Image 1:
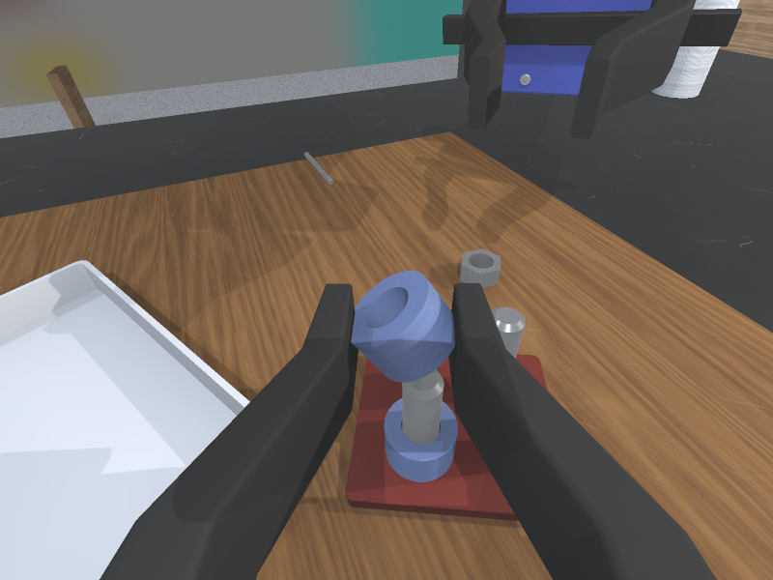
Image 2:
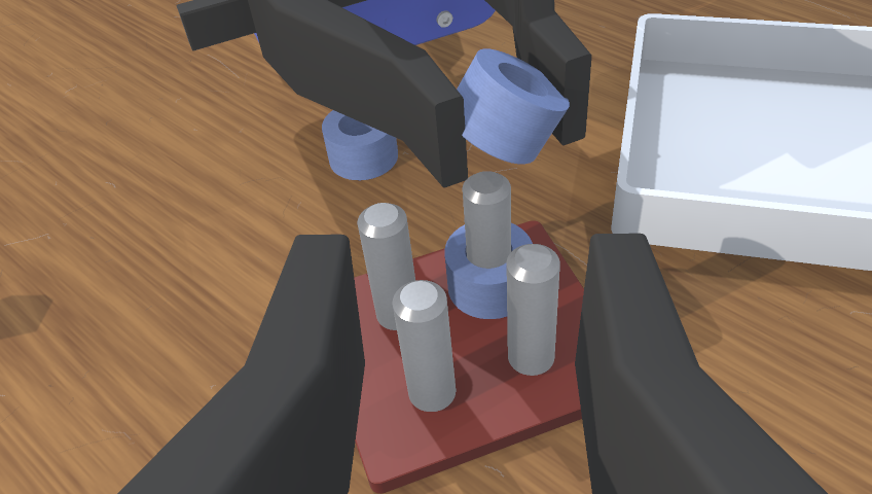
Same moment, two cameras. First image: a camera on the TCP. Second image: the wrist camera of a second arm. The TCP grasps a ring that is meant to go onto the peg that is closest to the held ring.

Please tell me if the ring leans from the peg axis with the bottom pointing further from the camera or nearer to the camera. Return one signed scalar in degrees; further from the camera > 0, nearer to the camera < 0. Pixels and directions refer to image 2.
-13

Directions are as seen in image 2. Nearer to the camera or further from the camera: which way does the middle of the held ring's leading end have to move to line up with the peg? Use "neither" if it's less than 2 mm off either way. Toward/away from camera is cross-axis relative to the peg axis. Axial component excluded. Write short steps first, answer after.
Image 2: bottom at [491, 132], peg at [486, 182]
Image 1: bottom at [418, 343], peg at [423, 378]
Let g be the gap along the axis, d the offset away from image 2's camera, and s the offset to the right in image 2
s ≈ 1.5 mm
In image 2 it looks 11.1 mm out along the axis: 0.74 g + 0.68 d = 11.1
In image 1 it looks 8.7 mm out along the axis: 0.6 g - 0.75 d + 0.28 s = 8.7
Solving: g = 14.5 mm, d = 0.6 mm
Final answer: neither

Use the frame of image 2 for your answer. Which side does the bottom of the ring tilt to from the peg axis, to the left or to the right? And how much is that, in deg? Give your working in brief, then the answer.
Bottom at [491, 132]
10 mm back along its center line: [513, 96]
If it were straight, that would be at [490, 96]
The difference has a component of 23.4 px to the right
At about 4.61 px/mm, that's 23.4 / 4.61 = 5.1 mm
Its top leans asin(5.1 / 10) = 31° that way, so its bottom points to the left
Final answer: Left, 31 degrees

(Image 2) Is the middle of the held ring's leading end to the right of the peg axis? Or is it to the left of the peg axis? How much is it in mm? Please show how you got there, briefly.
Bottom at [491, 132], peg at [486, 182]
Gap along the axis ≈ 14.5 mm
Pushed straight on, it lands at [492, 180]
Its miss has a component of 6.3 px to the right
Scale that way ≈ 4.21 px/mm
Offset = 6.3 / 4.21 = 1.5 mm
Final answer: Right, 1.5 mm
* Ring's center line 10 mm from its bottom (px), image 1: [396, 318]
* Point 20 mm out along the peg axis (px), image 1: [425, 328]
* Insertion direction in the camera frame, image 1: [0.03, 0.76, 0.65]
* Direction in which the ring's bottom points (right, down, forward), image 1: [0.57, 0.65, 0.50]
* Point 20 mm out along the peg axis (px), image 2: [483, 115]
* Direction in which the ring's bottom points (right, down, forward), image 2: [-0.45, 0.73, 0.51]
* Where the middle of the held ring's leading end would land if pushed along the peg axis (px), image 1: [417, 378]
